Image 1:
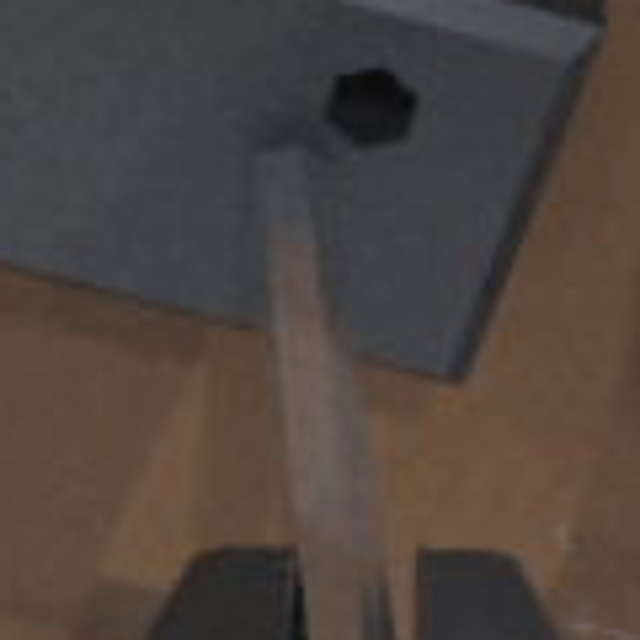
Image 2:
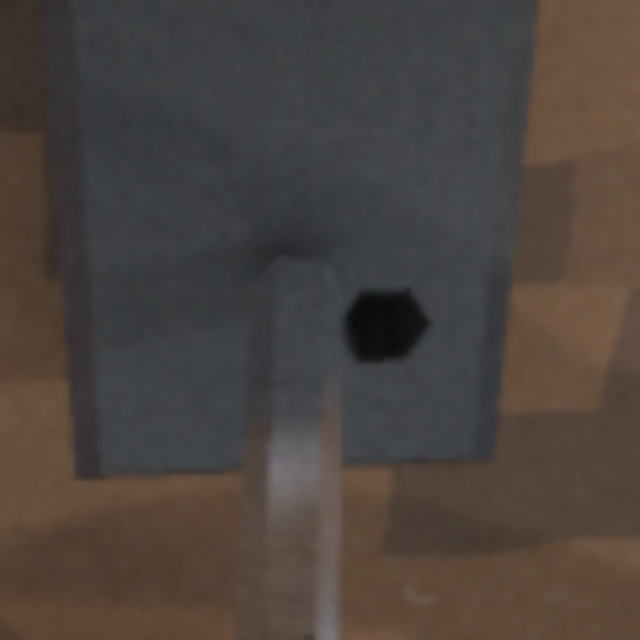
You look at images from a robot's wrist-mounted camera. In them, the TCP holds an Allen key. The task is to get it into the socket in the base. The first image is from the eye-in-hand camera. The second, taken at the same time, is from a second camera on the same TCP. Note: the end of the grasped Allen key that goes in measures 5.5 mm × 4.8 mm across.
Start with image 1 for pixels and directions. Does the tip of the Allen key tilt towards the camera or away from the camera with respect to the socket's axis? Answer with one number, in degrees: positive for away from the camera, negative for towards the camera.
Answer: -7
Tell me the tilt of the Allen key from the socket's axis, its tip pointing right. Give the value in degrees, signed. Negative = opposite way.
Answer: -11
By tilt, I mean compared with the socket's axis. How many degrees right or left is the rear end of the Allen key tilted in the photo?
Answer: 11° right.
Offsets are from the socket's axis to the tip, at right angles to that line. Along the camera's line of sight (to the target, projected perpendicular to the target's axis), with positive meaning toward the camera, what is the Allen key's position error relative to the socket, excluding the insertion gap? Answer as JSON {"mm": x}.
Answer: {"mm": -5}
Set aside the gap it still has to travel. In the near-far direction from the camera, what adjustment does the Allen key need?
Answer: Move it nearer the camera.
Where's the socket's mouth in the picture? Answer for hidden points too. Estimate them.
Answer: [371, 108]
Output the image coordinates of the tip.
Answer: [287, 174]
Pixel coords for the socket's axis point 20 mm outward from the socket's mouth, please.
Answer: [346, 305]
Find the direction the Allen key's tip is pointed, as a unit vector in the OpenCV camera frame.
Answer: [-0.07, -0.81, 0.58]
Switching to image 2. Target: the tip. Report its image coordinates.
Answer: [298, 284]
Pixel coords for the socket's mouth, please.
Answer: [383, 326]
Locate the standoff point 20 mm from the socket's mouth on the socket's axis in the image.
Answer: [423, 531]
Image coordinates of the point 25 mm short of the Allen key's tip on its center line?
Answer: [287, 618]
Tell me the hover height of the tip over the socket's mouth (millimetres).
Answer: 1 mm
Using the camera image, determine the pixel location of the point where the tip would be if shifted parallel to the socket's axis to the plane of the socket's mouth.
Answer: [296, 276]
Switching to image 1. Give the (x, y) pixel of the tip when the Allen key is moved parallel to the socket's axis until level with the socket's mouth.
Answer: [288, 166]
